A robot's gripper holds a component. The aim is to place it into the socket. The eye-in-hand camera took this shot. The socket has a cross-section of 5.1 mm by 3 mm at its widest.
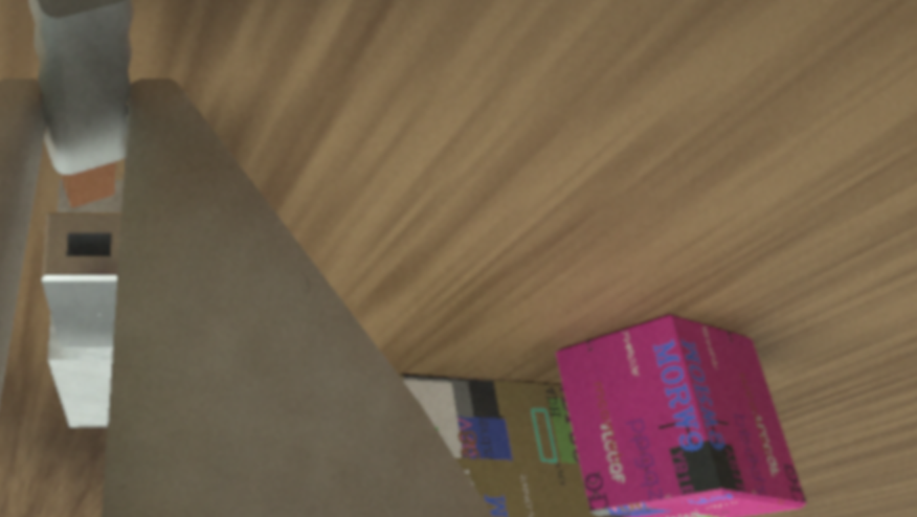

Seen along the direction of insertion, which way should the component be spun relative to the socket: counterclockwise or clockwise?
It should be spun clockwise.
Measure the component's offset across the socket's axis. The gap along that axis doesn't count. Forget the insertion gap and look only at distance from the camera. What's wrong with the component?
Too far from the camera.
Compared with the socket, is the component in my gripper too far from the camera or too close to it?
It's too far from the camera.
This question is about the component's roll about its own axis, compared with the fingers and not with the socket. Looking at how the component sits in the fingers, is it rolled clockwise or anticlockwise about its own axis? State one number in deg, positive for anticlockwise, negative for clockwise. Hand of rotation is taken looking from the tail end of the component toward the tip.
+20.1
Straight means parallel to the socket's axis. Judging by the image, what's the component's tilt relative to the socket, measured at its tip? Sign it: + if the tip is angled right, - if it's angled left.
-2.5°
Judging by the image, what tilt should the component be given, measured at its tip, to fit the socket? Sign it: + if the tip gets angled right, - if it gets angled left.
2.5°
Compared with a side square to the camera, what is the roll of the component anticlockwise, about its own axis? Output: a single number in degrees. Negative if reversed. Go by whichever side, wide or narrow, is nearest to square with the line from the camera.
+15.7
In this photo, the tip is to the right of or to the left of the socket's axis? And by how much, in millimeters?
0.8 mm right
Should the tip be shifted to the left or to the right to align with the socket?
Left
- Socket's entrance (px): (89, 244)
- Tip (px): (89, 192)
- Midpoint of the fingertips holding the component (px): (89, 96)
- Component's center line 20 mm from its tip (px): (84, 90)
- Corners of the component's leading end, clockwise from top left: (67, 189), (103, 178), (110, 196), (74, 207)
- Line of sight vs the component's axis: 26.4 degrees
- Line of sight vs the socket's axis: 23.7 degrees
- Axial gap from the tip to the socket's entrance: 10.7 mm
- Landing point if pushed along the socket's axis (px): (95, 234)
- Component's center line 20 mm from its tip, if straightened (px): (75, 90)
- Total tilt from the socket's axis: 2.5 degrees
